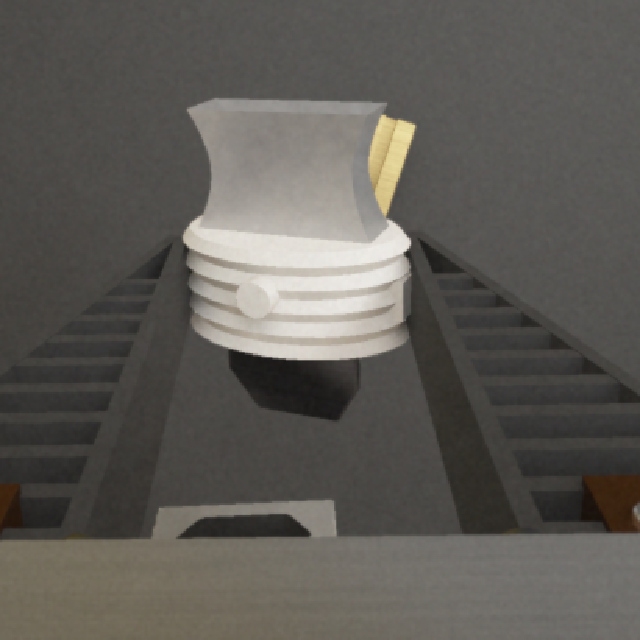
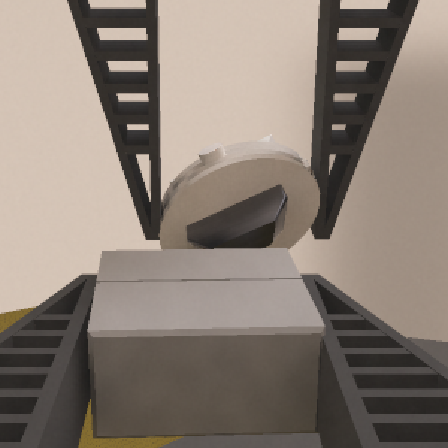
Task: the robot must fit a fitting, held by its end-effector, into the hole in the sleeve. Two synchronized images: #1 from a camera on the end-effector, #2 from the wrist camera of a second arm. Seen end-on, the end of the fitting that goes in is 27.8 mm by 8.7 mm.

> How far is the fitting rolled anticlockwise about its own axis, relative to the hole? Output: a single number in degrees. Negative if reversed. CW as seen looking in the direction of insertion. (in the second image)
-25

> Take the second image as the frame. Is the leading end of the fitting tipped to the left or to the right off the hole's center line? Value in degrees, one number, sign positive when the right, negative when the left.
-1

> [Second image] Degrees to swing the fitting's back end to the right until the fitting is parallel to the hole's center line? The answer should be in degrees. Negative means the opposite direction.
-1

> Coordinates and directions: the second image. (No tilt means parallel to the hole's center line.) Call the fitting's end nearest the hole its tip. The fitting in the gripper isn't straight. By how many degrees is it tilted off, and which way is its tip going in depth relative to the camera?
4°, tip away from the camera

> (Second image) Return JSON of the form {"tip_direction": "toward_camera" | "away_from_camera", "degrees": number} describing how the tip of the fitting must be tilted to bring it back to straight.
{"tip_direction": "toward_camera", "degrees": 4}

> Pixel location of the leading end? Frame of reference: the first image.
[302, 407]

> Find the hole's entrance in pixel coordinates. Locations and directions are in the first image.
[243, 527]

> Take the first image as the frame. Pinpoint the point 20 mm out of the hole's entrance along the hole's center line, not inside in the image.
[236, 442]

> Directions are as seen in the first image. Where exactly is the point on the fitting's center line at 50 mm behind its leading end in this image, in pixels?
[288, 166]

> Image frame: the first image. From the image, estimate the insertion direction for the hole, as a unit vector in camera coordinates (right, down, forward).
[0.06, 0.96, 0.28]

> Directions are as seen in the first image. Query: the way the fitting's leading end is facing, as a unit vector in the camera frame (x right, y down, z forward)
[0.06, 0.94, 0.35]

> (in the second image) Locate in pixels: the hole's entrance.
[194, 293]

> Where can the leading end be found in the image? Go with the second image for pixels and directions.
[246, 244]

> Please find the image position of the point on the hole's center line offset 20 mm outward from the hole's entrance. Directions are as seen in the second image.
[190, 264]

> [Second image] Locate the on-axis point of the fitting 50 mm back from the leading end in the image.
[229, 183]

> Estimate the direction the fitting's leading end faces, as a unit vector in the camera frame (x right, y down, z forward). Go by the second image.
[0.05, 0.42, -0.91]

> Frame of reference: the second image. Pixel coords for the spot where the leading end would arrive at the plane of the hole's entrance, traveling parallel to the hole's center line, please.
[259, 282]

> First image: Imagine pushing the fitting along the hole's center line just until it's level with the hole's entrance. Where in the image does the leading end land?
[309, 530]

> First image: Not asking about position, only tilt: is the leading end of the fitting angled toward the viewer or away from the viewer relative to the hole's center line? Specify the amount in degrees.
Away, 4°
